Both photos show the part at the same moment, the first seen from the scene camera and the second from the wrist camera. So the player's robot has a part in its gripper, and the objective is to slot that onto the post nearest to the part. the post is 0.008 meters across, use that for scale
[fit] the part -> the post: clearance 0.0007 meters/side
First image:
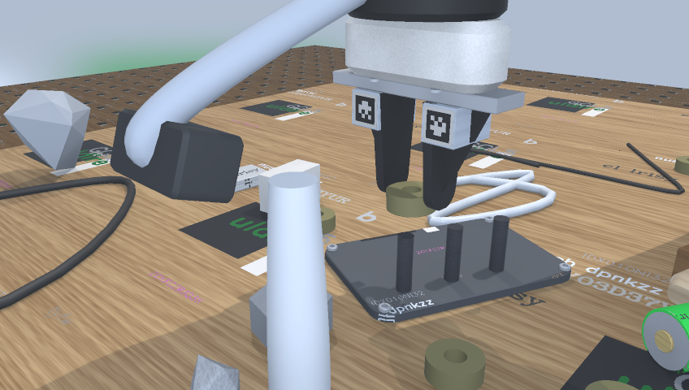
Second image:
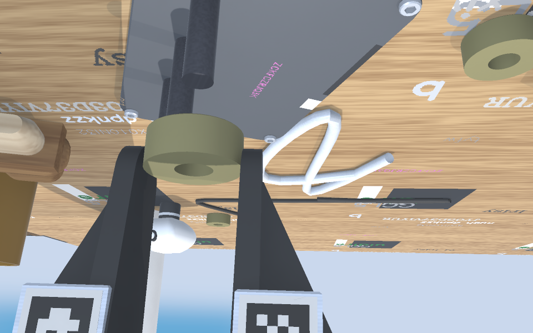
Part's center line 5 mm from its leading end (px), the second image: (194, 153)
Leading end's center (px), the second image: (196, 134)
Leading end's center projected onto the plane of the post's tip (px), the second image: (200, 88)

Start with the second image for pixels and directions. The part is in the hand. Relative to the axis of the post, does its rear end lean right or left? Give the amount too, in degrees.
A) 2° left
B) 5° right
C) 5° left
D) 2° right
D

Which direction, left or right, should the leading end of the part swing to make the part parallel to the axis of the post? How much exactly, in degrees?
Right, 2°
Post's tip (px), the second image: (197, 81)
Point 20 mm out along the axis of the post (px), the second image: (190, 155)
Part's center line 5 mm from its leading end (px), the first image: (411, 198)
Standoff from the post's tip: 13.2 mm

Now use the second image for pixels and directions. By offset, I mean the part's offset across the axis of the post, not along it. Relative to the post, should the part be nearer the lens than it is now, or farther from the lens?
Nearer

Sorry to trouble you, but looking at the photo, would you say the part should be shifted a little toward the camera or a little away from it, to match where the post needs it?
toward

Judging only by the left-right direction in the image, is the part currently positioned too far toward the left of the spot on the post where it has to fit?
No

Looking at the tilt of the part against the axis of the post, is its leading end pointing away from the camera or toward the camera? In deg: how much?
Away, 1°
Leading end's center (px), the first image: (411, 208)
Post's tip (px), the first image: (405, 235)
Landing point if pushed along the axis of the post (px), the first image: (410, 233)

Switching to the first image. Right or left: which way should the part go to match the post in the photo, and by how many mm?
Left, 2.0 mm

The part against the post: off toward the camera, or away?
away

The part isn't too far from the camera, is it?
Yes, it is.
